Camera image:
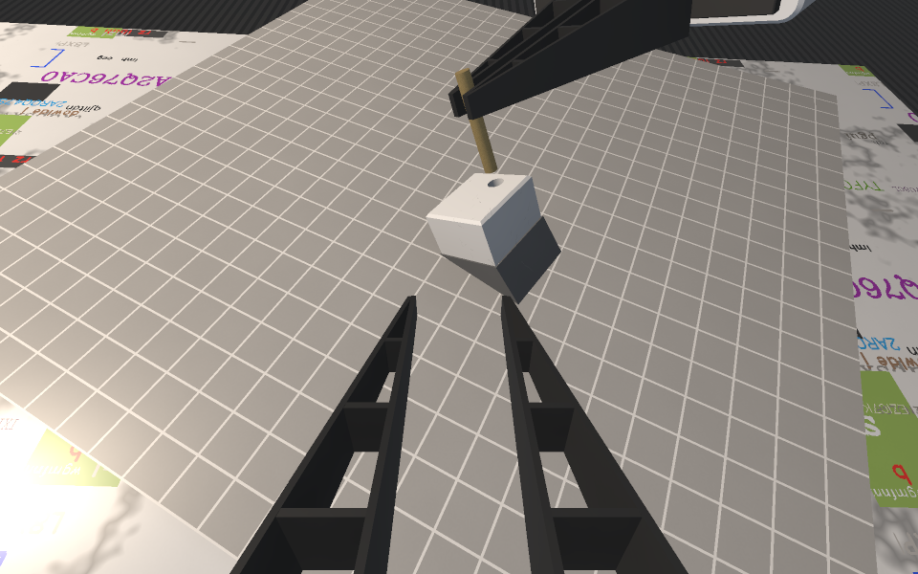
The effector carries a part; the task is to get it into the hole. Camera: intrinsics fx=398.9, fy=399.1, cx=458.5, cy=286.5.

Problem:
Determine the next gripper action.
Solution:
It's lined up and straight, so guide it straight in.
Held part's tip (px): (491, 170)
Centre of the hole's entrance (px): (495, 182)
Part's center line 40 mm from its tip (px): (465, 82)
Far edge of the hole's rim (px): (494, 179)
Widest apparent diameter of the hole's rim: 17 px
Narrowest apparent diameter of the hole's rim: 7 px
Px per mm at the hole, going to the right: 2.1
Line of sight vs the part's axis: 66°
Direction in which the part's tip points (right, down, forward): [0.32, 0.73, 0.61]
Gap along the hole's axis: 6 mm
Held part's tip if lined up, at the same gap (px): (492, 170)
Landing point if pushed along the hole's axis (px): (494, 182)
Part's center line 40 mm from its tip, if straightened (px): (465, 82)
